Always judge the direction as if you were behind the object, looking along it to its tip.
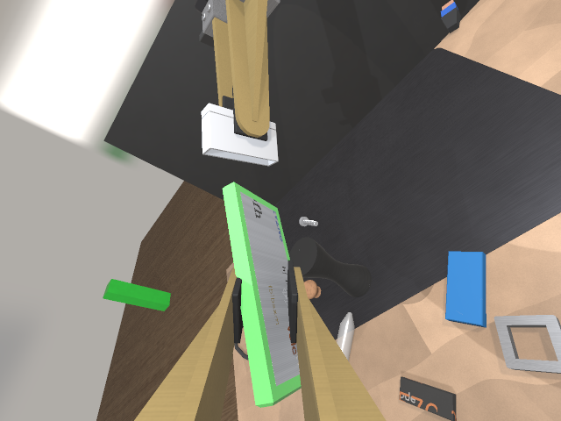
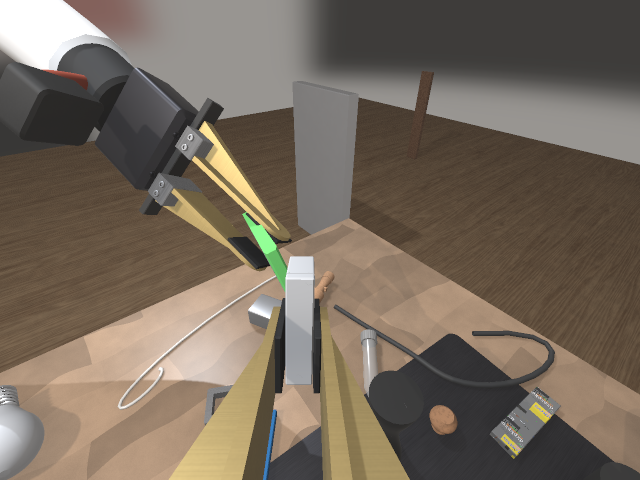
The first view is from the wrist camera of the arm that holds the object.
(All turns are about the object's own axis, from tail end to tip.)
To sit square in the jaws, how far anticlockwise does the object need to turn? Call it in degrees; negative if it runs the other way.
-31

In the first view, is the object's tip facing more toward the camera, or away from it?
away
